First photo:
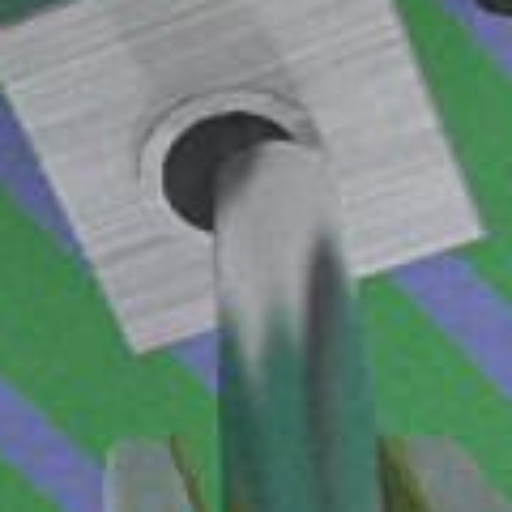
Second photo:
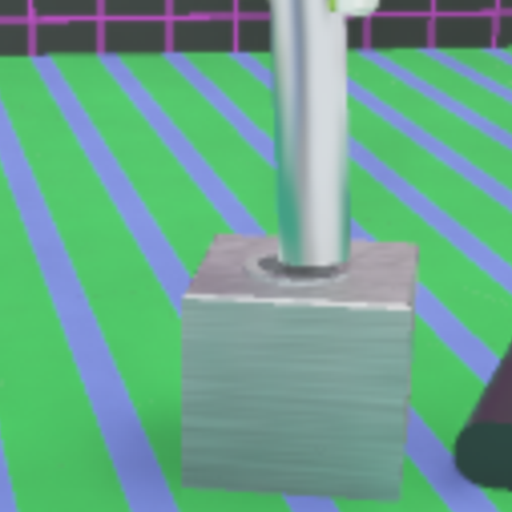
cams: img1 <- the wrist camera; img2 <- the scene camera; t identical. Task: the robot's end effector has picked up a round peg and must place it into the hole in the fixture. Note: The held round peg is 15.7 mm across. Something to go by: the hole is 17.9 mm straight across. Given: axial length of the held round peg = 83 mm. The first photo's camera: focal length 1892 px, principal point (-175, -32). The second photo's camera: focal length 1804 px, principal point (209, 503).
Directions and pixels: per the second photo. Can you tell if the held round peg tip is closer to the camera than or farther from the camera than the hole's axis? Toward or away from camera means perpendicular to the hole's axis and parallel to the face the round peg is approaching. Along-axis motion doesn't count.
Closer
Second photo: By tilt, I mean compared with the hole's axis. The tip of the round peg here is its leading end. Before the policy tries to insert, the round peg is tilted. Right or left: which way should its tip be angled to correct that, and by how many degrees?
Left, 4 degrees
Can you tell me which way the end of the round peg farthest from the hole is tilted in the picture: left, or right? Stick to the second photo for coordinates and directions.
Left
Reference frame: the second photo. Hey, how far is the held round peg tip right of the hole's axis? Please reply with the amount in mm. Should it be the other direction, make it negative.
4
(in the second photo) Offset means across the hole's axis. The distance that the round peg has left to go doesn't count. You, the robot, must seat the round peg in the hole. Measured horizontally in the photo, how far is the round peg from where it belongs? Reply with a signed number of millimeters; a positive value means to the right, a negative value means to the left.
+4 mm
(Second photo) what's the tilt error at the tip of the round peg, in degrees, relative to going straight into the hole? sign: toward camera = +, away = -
+4°
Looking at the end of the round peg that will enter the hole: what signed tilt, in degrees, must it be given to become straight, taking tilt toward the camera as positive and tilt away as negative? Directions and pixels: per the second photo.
-4°
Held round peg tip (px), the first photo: (277, 197)
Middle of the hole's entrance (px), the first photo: (233, 174)
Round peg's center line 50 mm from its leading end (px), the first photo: (299, 443)
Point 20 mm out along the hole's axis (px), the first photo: (253, 262)
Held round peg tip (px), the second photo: (315, 258)
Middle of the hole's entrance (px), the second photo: (297, 264)
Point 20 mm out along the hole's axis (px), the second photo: (300, 174)
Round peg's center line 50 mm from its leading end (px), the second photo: (307, 21)
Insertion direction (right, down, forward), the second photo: [-0.01, 0.92, 0.40]
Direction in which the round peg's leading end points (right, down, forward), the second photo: [0.05, 0.94, 0.33]
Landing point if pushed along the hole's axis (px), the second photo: (314, 270)
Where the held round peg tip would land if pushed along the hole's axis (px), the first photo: (274, 186)
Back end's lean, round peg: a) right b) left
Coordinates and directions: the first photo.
b
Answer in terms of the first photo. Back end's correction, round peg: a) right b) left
a
